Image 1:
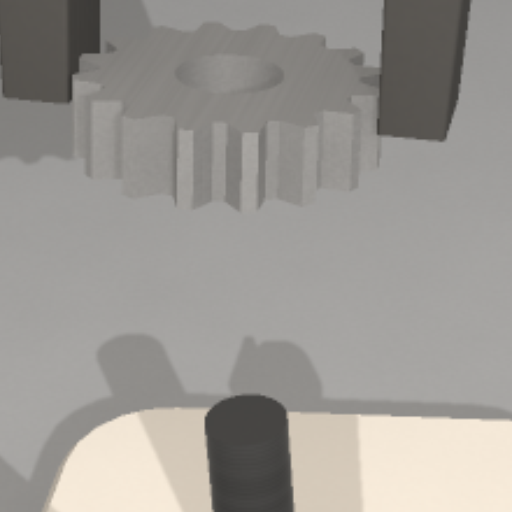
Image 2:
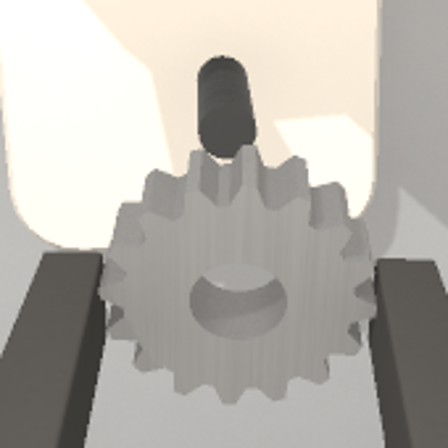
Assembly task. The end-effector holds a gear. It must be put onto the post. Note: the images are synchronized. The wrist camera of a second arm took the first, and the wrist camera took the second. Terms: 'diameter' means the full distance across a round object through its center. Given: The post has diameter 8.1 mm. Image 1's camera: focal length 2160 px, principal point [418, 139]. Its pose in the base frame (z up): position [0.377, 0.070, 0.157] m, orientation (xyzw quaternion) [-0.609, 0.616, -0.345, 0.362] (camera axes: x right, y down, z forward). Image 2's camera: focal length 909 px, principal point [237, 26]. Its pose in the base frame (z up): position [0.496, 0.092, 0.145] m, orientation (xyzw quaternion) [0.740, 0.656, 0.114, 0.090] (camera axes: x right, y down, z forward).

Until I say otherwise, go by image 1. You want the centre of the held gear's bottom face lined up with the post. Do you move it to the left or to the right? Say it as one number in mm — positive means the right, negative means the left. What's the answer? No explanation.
-0.4
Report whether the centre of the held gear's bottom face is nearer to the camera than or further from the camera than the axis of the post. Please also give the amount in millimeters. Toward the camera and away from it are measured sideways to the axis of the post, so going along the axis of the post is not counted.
further, 1.7 mm
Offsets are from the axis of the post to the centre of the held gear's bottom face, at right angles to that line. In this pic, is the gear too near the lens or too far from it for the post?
Too far
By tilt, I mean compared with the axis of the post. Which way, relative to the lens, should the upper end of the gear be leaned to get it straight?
Toward the lens
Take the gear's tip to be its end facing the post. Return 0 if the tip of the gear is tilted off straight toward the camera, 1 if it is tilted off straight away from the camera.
0
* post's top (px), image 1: [246, 419]
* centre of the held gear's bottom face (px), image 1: [227, 149]
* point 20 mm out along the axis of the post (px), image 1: [231, 246]
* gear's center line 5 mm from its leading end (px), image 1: [229, 98]
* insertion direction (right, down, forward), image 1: [0.03, 0.87, 0.50]
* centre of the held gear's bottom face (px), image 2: [239, 255]
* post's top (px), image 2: [227, 132]
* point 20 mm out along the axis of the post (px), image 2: [234, 199]
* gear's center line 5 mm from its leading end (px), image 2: [238, 286]
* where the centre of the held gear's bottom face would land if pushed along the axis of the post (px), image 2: [228, 144]
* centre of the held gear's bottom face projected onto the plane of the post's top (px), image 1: [248, 408]
